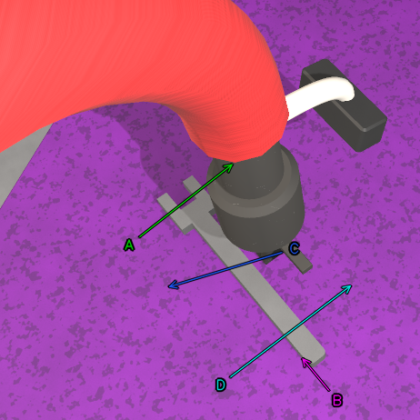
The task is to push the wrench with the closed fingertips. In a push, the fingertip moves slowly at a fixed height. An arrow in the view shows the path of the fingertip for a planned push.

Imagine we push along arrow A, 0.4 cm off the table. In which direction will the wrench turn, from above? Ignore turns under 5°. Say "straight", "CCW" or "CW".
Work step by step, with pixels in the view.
The push goes from (139, 236) to (231, 164).
In the view, it goes mostly right.
The center of mass is at (237, 263).
The push's line passes above the center of mass.
Pushing right, above the center of mass, turns it clockwise.
Answer: CW
